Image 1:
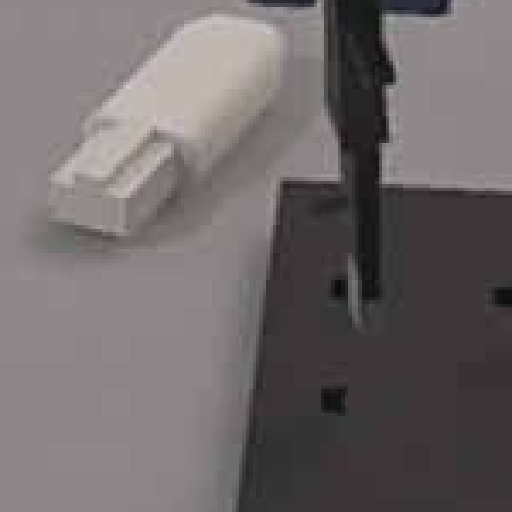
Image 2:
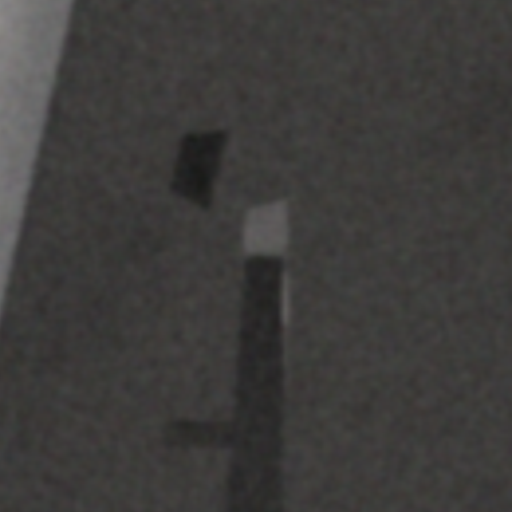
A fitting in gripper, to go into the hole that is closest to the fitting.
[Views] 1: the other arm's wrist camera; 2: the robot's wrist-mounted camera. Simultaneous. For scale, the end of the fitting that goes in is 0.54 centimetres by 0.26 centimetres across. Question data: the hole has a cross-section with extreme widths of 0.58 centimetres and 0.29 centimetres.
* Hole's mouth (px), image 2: (197, 166)
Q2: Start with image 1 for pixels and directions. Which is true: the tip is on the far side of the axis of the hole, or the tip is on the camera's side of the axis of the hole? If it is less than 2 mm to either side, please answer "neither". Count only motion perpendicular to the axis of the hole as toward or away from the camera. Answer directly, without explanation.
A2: neither
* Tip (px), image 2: (267, 233)
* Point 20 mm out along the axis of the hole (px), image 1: (338, 256)
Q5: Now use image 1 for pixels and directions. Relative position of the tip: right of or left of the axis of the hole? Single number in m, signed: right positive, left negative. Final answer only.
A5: 0.0034
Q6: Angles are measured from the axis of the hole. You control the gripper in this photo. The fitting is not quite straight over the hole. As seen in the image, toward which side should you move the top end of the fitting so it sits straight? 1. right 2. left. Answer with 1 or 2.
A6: 1
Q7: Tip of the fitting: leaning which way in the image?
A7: Right
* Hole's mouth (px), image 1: (332, 399)
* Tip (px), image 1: (365, 319)
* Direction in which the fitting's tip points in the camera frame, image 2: [0.10, -0.69, 0.72]
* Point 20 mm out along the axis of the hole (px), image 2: (225, 276)
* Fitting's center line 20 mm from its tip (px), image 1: (360, 199)
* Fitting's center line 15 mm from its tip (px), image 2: (261, 381)
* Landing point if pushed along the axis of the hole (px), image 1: (361, 400)
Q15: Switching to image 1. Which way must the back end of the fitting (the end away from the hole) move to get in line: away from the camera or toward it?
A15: Away from the camera
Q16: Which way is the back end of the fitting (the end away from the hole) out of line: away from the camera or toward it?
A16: Toward it
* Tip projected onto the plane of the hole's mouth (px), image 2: (248, 173)
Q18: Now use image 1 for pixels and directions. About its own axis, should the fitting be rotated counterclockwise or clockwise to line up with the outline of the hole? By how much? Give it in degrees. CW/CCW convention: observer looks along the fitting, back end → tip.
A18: 16° clockwise
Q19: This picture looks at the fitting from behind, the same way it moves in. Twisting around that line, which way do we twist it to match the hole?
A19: Clockwise.
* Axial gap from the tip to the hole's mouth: 0.0115 m
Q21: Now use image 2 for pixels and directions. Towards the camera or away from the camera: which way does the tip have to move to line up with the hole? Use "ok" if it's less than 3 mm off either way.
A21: ok
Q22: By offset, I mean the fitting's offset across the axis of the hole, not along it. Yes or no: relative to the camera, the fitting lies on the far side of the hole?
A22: Yes
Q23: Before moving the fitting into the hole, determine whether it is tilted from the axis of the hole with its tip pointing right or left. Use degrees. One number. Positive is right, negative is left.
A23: 10
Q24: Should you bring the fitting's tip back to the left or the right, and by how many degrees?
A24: The left, 10°
